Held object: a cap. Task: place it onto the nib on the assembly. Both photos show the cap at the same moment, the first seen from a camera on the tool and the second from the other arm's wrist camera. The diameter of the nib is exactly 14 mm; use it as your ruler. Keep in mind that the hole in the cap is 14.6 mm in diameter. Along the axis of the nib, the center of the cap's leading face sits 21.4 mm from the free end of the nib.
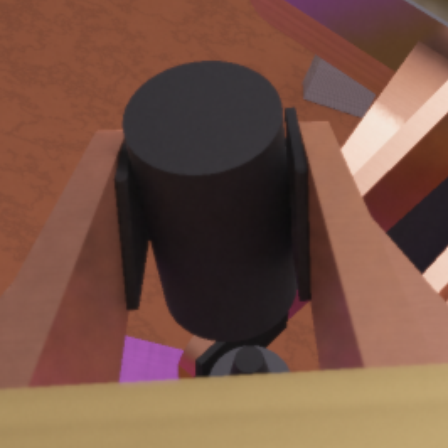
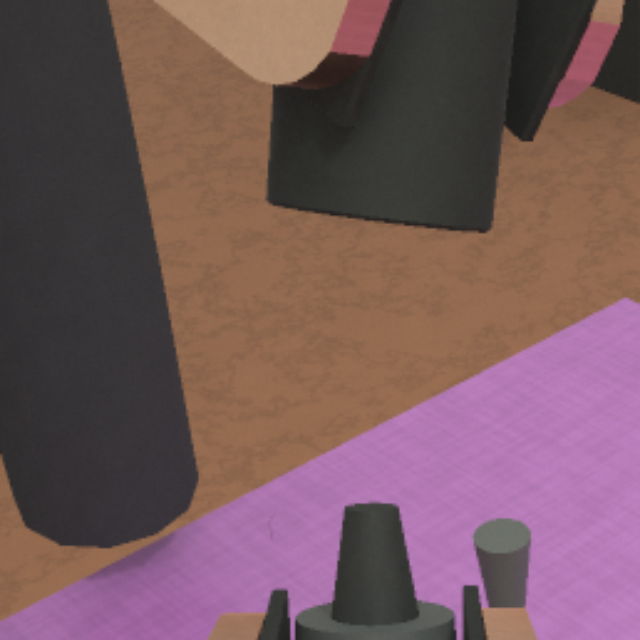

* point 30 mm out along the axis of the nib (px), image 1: (243, 251)
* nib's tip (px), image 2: (371, 507)
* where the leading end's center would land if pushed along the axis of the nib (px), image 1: (236, 359)
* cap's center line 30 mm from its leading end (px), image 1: (203, 120)
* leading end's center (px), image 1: (231, 287)
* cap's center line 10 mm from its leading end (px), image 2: (392, 73)

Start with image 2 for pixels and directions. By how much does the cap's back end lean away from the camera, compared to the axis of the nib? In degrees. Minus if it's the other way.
-3

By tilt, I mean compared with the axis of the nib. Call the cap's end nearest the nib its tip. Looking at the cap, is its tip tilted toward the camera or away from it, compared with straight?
away
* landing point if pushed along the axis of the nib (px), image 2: (388, 504)
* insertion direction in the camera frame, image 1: [-0.03, 0.55, 0.83]
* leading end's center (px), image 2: (379, 217)

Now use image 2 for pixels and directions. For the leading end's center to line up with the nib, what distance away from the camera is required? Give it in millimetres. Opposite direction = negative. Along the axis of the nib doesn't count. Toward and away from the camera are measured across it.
-1

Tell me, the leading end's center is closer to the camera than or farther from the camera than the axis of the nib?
farther

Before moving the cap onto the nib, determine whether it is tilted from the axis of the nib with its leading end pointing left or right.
left

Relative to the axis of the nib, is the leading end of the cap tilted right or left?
left
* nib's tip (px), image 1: (249, 359)
